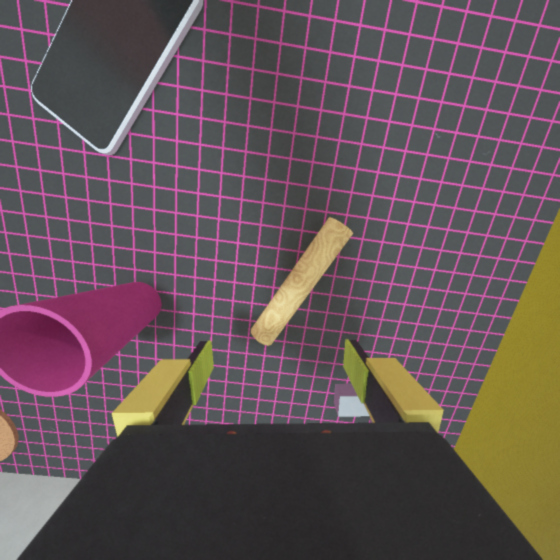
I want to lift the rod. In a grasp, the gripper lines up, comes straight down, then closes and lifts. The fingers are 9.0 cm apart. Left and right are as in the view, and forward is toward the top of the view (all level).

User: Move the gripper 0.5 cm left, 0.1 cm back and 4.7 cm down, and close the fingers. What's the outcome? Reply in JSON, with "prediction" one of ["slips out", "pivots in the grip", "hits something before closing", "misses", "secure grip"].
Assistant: {"prediction": "misses"}

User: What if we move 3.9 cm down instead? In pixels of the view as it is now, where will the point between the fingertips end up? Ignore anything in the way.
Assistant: (278, 327)

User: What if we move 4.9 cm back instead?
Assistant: (278, 411)

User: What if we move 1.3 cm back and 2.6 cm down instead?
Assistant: (278, 348)
